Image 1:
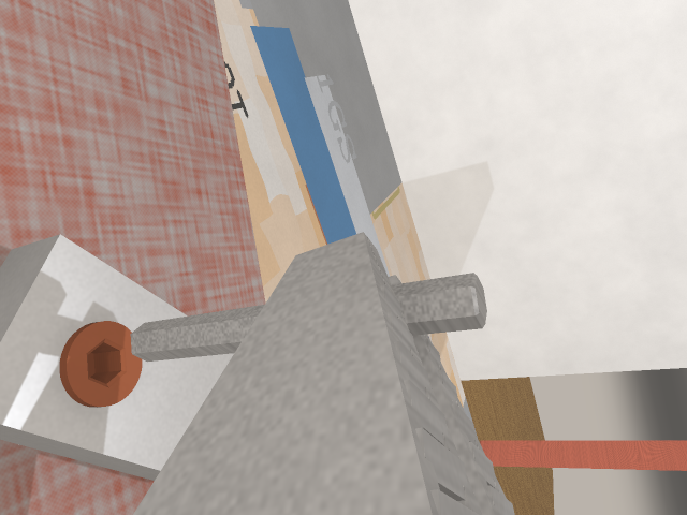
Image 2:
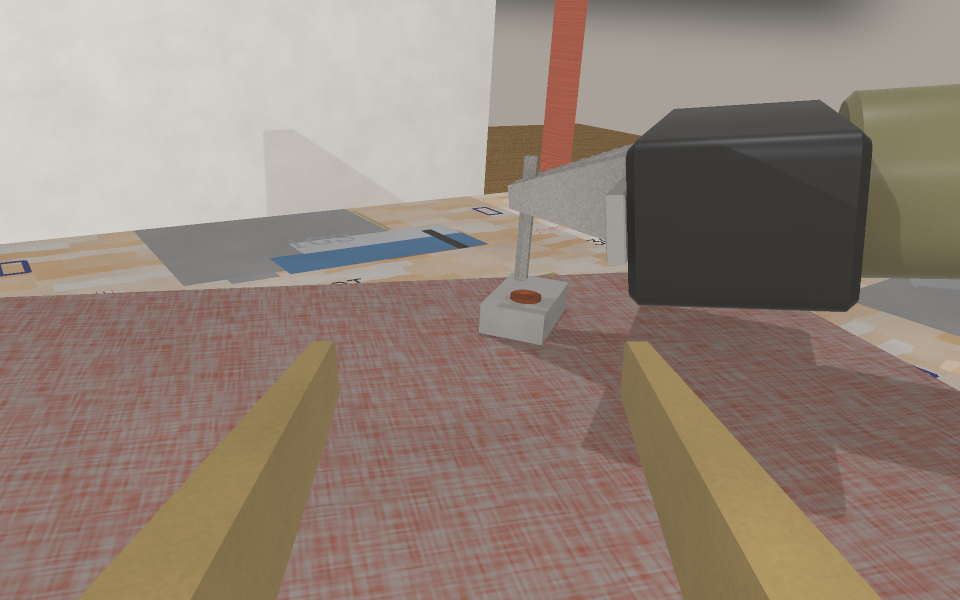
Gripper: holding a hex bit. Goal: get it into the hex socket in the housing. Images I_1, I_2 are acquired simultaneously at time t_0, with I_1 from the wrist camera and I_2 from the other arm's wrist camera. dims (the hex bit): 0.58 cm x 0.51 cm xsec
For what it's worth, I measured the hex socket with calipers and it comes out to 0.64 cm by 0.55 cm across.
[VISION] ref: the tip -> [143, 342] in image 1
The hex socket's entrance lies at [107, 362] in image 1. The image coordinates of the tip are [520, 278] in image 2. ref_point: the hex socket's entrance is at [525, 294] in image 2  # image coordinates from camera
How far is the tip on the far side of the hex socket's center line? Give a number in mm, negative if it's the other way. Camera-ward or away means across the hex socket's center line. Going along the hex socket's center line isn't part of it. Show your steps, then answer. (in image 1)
Image 1: tip at [143, 342], hex socket at [107, 362]
Image 2: tip at [520, 278], hex socket at [525, 294]
Let g be the gap along the axis, d the offset away from image 1's camera, and s the offset downward in image 1
s ≈ -2.4 mm
In image 1 it looks 5.0 mm out along the axis: 0.59 g + 0.81 d + 0.02 s = 5.0
In image 2 it looks 6.4 mm out along the axis: 0.94 g + 0.34 d + 0.09 s = 6.4
Solving: g = 6.5 mm, d = 1.5 mm
=> 1.5
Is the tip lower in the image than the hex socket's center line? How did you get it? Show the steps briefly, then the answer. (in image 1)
Tip at [143, 342], hex socket at [107, 362]
Gap along the axis ≈ 6.5 mm
Pushed straight in, it lands at [114, 346]
Its miss has a component of 15.7 px toward the top of the picture
Scale that way ≈ 6.54 px/mm
Offset = 15.7 / 6.54 = 2.4 mm
=> No
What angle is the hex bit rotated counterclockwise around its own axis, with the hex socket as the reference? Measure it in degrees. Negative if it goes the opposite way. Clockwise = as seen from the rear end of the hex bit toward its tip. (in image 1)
-1
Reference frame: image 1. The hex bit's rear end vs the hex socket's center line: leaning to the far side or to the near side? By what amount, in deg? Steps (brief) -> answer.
If it were straight, the hex bit would be seen about 40° from end-on
It's seen about 40° from end-on
Its rear end leans 40 - 40 = 0°
=> 0°
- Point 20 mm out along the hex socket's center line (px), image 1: [205, 352]
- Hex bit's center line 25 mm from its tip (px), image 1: [280, 325]
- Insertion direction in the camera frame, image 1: [-0.88, 0.17, 0.44]
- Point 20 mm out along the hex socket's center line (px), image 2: [530, 248]
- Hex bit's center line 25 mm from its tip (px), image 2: [526, 219]
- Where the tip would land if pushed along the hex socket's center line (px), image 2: [519, 293]
